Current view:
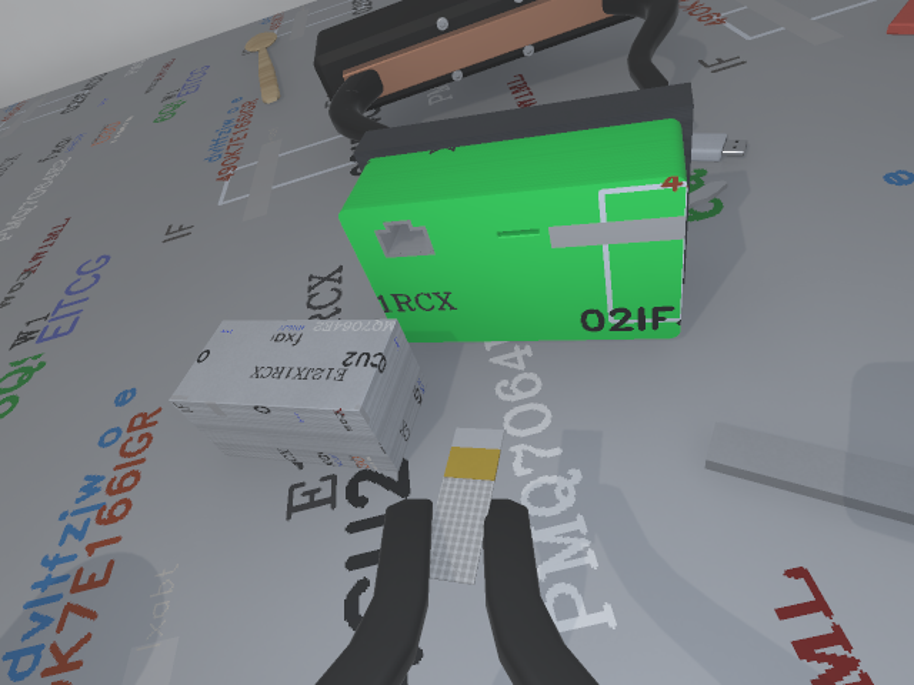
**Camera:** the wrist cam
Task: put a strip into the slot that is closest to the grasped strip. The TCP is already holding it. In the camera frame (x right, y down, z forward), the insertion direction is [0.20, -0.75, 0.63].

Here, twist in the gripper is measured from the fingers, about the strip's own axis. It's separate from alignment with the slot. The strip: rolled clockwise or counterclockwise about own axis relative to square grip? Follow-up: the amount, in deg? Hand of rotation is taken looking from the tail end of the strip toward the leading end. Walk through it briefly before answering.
Across its leading end, its midline runs from (456, 428) to (504, 430)
Square in the fingers, that would run from (455, 424) to (505, 434)
So it's rolled about 16° counterclockwise
Answer: Counterclockwise, 16°

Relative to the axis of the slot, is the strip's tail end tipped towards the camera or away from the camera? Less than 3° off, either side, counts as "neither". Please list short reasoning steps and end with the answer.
If it were straight, the strip would be seen about 59° from end-on
It's seen about 60° from end-on
Its tail end leans 60 - 59 = 1° away from the camera, so its leading end points towards the camera
Answer: neither

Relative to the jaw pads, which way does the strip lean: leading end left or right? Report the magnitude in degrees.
Right, 13°

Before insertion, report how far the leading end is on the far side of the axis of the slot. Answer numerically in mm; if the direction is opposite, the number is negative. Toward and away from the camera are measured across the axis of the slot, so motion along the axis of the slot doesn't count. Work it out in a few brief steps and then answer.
Leading end at (480, 429), slot at (517, 233)
Gap along the axis ≈ 53.8 mm
Pushed straight in, it lands at (519, 241)
Its miss has a component of 7.0 px away from the camera
Scale that way ≈ 3.29 px/mm
Offset = 7.0 / 3.29 = 2.1 mm
Answer: +2.1

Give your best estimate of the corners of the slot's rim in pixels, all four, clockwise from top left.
(497, 233), (538, 229), (539, 234), (498, 237)

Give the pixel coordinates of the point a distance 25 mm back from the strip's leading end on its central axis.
(448, 567)

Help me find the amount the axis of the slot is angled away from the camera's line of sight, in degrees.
39°

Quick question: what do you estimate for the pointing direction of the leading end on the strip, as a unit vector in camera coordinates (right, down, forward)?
[0.22, -0.75, 0.62]
